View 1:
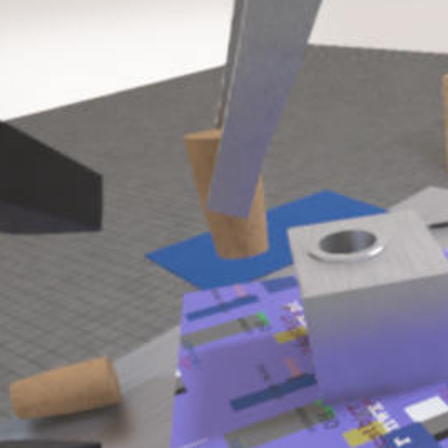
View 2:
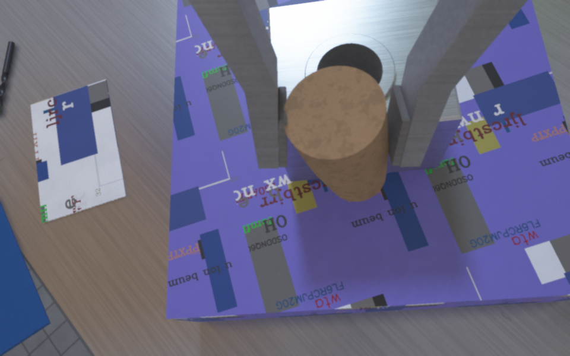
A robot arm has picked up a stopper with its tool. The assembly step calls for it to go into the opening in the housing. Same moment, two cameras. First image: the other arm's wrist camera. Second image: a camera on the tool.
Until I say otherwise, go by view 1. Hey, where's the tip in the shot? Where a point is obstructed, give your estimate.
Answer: (243, 251)
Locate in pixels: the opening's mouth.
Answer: (347, 241)
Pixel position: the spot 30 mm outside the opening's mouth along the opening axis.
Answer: (336, 170)
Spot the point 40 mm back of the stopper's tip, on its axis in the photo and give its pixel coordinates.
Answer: (222, 148)
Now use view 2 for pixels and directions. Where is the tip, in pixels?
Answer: (356, 173)
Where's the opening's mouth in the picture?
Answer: (349, 71)
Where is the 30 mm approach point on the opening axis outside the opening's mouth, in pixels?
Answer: (348, 18)
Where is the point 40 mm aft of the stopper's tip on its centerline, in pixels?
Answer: (336, 121)
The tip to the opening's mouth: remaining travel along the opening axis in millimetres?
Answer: 3 mm
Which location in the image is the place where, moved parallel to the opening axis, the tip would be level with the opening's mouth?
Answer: (356, 176)
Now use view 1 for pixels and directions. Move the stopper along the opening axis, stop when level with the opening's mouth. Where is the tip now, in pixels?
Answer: (244, 256)
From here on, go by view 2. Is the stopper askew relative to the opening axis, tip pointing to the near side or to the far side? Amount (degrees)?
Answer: Near side, 1°
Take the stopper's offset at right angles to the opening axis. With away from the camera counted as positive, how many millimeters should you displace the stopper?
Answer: 41 mm
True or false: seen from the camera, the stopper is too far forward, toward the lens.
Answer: True
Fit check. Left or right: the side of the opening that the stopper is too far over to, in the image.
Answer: Right
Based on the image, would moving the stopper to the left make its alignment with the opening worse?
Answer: No
